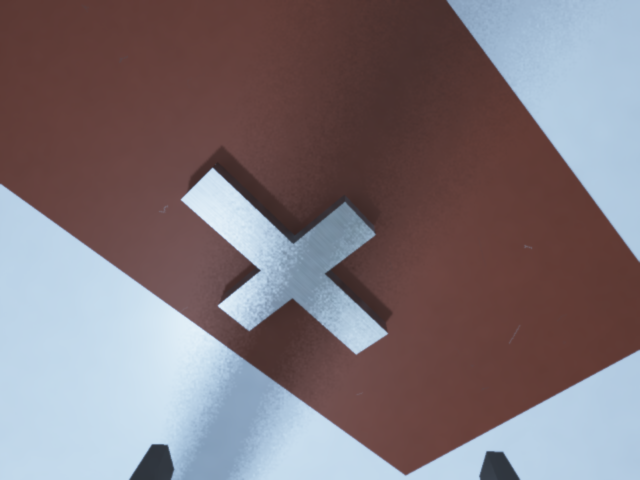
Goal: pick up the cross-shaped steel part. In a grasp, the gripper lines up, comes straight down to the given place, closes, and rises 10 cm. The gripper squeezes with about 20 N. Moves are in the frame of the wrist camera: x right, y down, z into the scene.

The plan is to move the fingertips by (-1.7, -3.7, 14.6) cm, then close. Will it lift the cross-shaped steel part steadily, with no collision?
Yes.

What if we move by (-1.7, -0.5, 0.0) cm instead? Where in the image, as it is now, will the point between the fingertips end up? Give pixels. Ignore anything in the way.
(261, 440)

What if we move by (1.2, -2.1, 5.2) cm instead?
(354, 337)

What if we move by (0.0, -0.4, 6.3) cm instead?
(323, 371)

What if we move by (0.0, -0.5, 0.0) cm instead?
(325, 443)

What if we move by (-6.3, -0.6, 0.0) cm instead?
(94, 437)

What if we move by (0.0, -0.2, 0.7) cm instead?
(325, 441)
